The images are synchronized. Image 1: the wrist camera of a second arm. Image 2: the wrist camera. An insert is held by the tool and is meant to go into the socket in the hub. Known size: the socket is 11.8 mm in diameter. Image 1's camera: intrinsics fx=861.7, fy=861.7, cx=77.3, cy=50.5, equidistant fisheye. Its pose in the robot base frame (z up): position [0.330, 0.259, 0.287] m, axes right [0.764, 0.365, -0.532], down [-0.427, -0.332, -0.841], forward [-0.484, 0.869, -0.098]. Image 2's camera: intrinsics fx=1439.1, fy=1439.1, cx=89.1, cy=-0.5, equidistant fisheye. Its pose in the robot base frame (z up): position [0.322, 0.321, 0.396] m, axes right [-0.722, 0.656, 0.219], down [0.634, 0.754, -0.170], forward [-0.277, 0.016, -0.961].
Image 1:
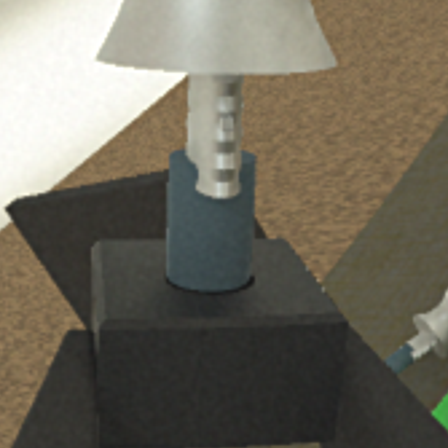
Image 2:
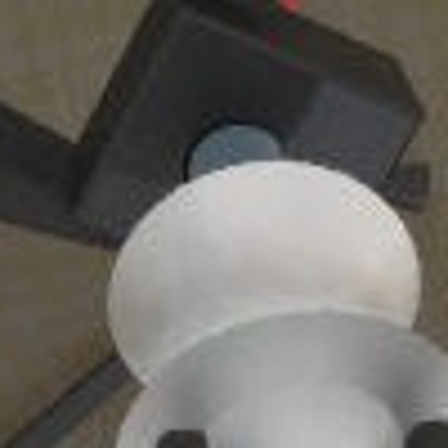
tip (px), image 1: [207, 276]
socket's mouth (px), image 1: [209, 278]
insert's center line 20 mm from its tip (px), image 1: [213, 124]
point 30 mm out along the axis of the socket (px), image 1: [218, 46]
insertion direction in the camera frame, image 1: [-0.01, 1.00, 0.09]
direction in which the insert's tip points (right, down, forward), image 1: [-0.01, 1.00, 0.09]
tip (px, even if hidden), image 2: [237, 167]
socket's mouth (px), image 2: [234, 168]
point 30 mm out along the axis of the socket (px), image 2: [265, 312]
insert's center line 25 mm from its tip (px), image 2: [262, 284]
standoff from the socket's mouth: 0.1 mm
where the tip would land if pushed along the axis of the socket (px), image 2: [236, 167]
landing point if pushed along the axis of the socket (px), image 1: [207, 277]

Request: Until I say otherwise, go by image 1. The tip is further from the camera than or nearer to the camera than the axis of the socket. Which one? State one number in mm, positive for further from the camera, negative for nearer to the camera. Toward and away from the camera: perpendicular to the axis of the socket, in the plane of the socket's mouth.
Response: 0.1
